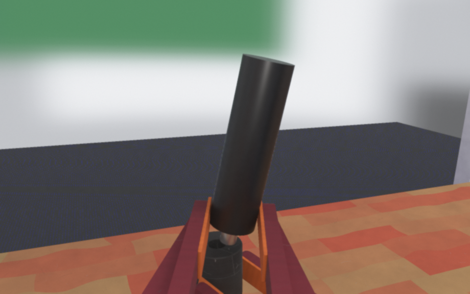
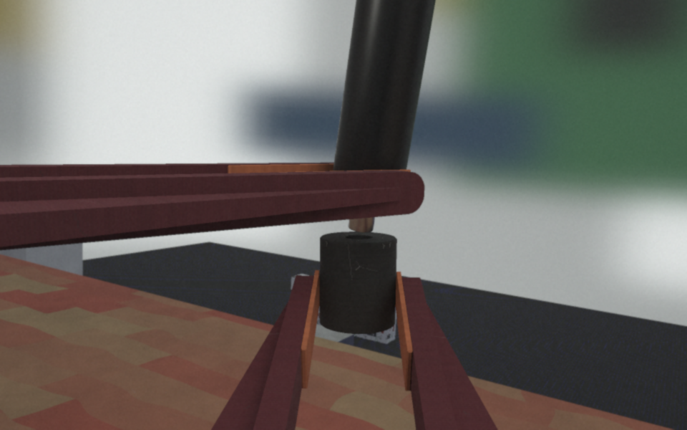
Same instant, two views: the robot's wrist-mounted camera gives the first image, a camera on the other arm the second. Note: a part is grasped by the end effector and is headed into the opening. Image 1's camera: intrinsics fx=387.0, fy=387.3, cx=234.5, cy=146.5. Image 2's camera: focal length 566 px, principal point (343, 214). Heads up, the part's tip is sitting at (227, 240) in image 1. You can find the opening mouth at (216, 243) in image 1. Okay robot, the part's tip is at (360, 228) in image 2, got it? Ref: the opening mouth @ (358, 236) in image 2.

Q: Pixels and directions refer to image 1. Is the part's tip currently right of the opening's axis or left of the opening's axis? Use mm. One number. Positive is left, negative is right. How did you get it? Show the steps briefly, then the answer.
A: Tip at (227, 240), opening at (216, 243)
Gap along the axis ≈ 3.1 mm
Pushed straight in, it lands at (227, 247)
Its miss has a component of 11.0 px right
Scale that way ≈ 2.46 px/mm
Offset = 11.0 / 2.46 = 4.5 mm
Answer: -4.5
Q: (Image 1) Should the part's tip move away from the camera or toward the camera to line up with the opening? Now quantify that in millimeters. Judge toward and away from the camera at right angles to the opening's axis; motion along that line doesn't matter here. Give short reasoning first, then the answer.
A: Image 1: tip at (227, 240), opening at (216, 243)
Image 2: tip at (360, 228), opening at (358, 236)
Let g be the gap along the axis, d the offset away from image 1's camera, and s the offset to the right in image 1
s ≈ 4.5 mm
In image 1 it looks 0.9 mm out along the axis: 0.86 g + 0.52 d - 0.01 s = 0.9
In image 2 it looks 0.5 mm across the axis (right is positive): 0.75 d + 0.66 s = 0.5
Solving: g = 3.1 mm, d = -3.3 mm
Answer: 3.3 mm away
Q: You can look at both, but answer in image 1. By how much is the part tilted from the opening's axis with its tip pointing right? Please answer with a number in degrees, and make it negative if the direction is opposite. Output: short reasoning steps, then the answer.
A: Tip at (227, 240)
50 mm back along its center line: (254, 121)
If it were straight, that would be at (226, 118)
The difference has a component of 28.2 px right
At about 2.75 px/mm, that's 28.2 / 2.75 = 10.3 mm
Its back end leans asin(10.3 / 50) = 12° that way, so its tip points left
Answer: -12
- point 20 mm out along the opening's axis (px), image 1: (216, 198)
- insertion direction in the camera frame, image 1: [0.00, 0.96, 0.30]
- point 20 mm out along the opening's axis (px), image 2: (359, 163)
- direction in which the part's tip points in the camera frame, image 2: [-0.14, 0.95, 0.27]
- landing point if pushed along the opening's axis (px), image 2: (360, 240)
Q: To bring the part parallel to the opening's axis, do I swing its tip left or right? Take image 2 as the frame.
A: right
